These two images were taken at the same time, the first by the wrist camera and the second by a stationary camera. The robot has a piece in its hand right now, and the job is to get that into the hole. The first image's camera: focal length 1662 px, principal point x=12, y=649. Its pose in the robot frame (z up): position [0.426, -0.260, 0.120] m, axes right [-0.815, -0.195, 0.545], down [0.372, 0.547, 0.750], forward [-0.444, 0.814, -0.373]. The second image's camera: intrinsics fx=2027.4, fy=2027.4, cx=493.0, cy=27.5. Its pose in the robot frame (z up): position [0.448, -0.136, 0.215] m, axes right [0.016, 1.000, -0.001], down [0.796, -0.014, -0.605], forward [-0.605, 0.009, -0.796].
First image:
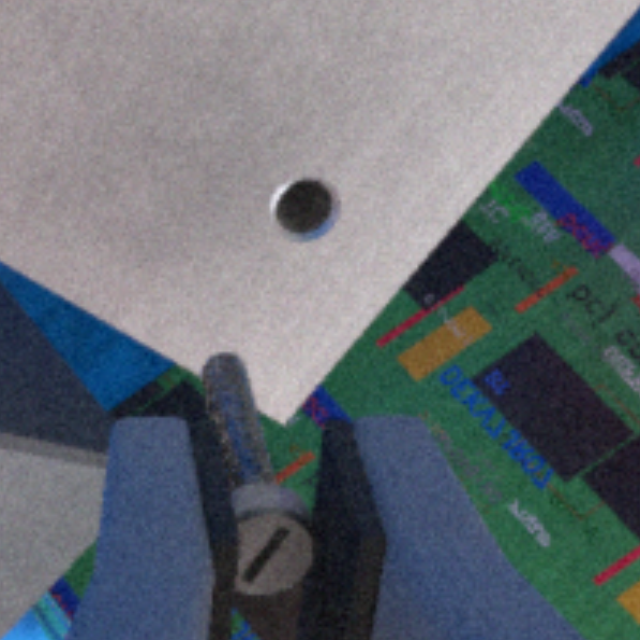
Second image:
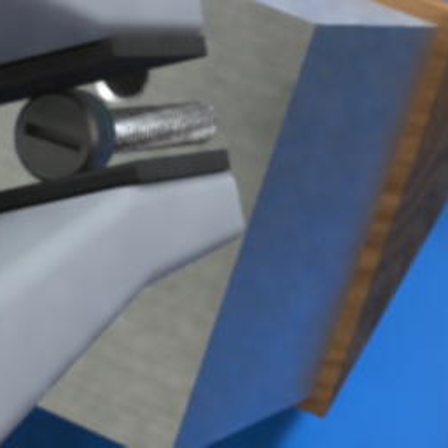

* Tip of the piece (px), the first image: x=223, y=371
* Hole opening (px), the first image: x=304, y=209
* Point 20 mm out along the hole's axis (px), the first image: x=343, y=327
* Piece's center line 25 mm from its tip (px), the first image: x=261, y=540
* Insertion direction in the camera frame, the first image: [-0.01, -0.64, 0.77]
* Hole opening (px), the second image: x=121, y=74
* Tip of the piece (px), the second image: x=199, y=122
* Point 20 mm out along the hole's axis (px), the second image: x=20, y=77
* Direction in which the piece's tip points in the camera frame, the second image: [0.30, 0.00, 0.95]
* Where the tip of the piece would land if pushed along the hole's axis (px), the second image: x=233, y=119
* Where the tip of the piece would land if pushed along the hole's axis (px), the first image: x=214, y=324

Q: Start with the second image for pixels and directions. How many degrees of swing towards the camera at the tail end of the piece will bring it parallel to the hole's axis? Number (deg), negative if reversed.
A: 2

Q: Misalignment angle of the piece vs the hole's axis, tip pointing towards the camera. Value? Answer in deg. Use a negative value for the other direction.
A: 2

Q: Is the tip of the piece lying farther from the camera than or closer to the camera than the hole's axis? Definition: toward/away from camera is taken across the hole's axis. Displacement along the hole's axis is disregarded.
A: Closer

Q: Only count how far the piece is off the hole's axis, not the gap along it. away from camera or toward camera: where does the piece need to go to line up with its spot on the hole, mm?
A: away from camera, 11.5 mm

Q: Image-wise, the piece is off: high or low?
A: Low
